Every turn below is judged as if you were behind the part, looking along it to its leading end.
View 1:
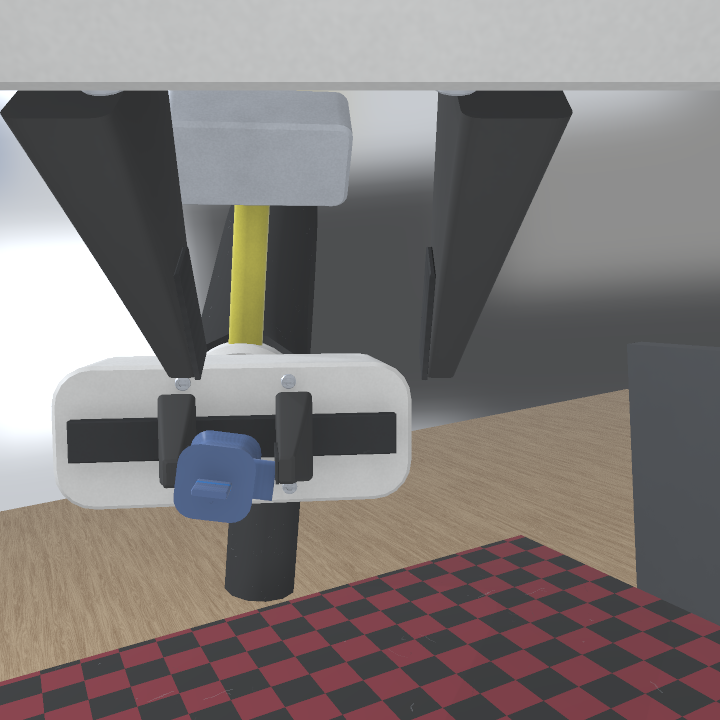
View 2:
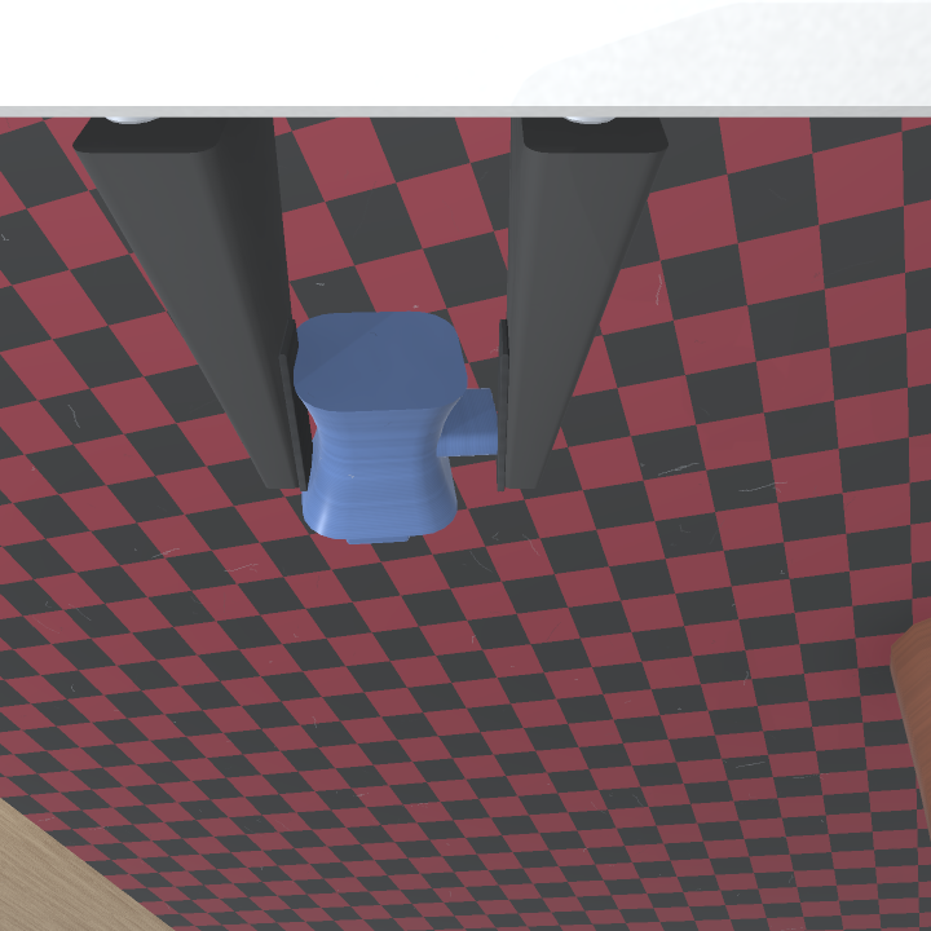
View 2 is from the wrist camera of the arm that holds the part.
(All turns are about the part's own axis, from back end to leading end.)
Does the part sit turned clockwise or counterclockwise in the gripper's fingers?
counterclockwise
